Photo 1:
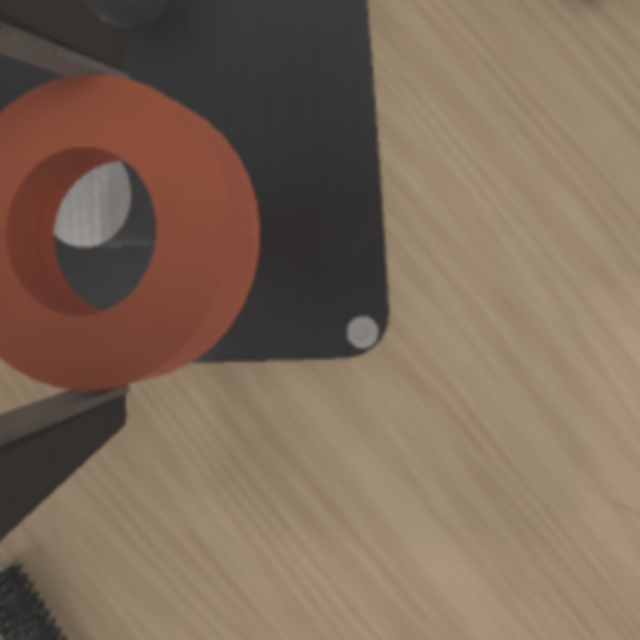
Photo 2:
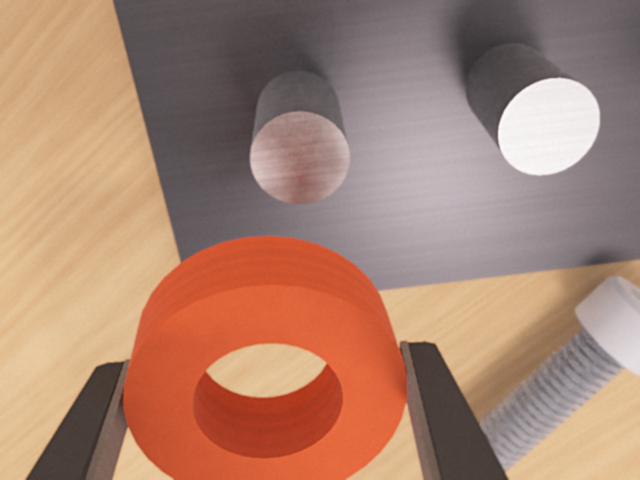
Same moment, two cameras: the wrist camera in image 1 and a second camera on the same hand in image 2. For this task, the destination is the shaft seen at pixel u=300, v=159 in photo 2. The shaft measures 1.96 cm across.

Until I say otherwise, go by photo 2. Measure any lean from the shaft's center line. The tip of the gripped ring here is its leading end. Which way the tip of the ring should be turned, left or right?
It should be turned to the right.

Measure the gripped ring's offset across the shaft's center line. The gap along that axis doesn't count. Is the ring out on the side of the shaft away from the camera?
Yes

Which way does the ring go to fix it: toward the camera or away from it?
Toward the camera, 22.0 mm.

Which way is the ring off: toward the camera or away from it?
Away from the camera, 22.0 mm.

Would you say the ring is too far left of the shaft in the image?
Yes

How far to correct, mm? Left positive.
-5.7 mm

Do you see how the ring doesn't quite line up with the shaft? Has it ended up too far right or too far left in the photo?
It's ended up too far left.
